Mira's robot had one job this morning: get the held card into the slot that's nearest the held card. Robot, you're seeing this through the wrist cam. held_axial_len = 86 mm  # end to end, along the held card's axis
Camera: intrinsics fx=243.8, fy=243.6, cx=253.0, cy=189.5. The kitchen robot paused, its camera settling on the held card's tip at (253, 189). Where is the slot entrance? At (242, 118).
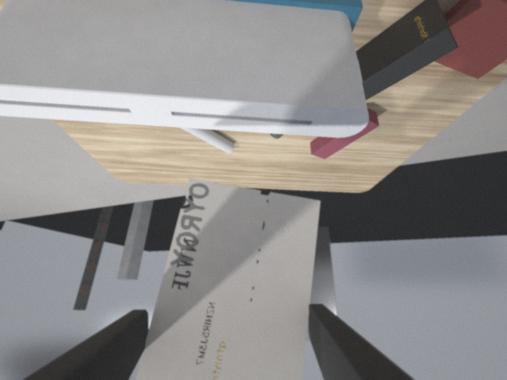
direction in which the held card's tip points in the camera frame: [0.17, -0.95, 0.27]
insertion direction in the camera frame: [0.03, -0.92, 0.40]
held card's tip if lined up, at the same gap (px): (239, 173)
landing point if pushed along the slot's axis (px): (255, 139)
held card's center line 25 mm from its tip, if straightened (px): (252, 252)

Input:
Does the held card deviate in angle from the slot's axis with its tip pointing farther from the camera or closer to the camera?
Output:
closer

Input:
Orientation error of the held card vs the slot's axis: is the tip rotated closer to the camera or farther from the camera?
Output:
closer

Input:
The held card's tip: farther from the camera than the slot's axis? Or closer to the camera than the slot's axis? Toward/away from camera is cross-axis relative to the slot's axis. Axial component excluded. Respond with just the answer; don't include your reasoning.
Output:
farther

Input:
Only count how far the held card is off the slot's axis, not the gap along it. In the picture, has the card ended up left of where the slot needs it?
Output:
No

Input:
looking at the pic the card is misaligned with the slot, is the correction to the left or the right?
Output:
to the left

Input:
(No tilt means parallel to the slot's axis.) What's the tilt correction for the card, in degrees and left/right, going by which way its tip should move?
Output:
8° left

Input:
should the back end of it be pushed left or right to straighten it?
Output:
right

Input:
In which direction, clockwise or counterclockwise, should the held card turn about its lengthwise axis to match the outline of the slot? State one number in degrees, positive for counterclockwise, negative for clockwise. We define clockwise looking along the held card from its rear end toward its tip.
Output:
-3
